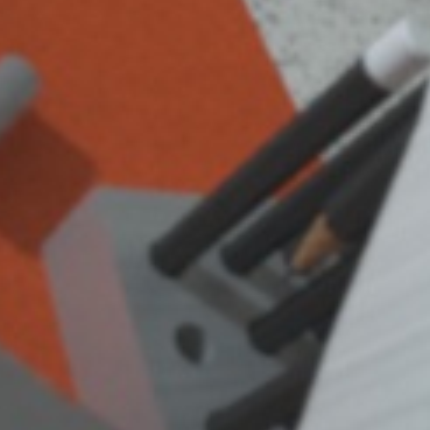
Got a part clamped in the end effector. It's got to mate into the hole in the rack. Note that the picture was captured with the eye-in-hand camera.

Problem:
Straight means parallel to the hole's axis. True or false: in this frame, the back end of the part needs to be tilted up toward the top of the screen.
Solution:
False

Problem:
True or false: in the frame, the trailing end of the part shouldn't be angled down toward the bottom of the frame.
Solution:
False

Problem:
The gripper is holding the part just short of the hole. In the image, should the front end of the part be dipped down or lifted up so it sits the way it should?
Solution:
up

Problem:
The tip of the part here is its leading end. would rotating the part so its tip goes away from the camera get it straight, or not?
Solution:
no
